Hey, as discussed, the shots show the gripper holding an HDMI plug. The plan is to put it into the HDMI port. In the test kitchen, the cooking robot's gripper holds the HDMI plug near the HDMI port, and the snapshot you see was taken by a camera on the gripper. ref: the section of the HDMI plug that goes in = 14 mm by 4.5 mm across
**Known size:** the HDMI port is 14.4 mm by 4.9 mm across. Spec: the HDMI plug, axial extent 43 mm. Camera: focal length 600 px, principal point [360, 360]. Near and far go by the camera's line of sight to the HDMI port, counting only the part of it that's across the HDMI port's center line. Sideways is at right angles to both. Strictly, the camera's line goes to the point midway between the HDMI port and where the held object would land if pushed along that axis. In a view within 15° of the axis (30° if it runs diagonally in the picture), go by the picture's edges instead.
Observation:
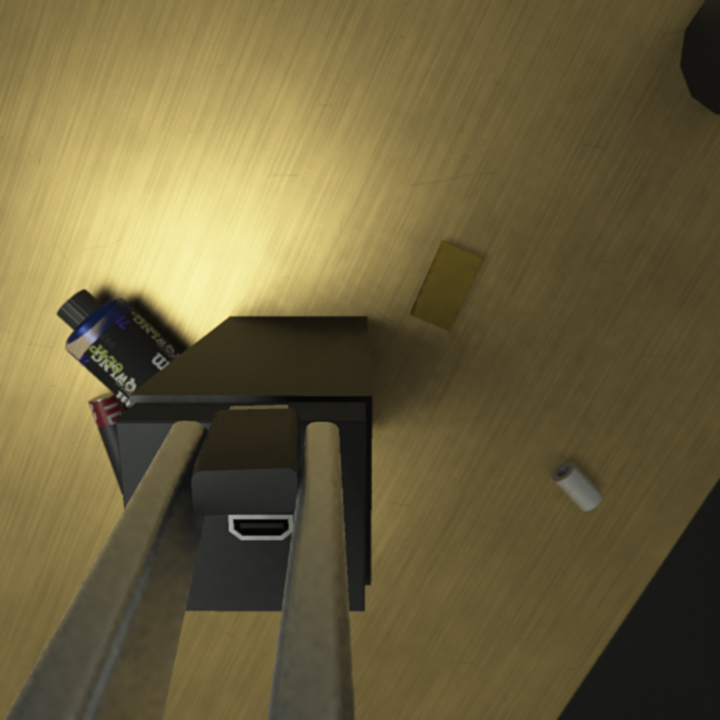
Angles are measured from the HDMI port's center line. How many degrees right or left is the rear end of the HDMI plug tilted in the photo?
5° right.

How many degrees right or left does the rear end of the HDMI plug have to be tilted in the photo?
5° left.

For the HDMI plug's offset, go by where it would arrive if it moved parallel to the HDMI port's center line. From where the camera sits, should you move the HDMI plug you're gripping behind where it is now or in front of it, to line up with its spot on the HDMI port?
Behind

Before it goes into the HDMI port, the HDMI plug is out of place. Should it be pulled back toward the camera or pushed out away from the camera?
Pushed out

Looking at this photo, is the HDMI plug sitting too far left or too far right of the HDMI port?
It's sitting too far left.
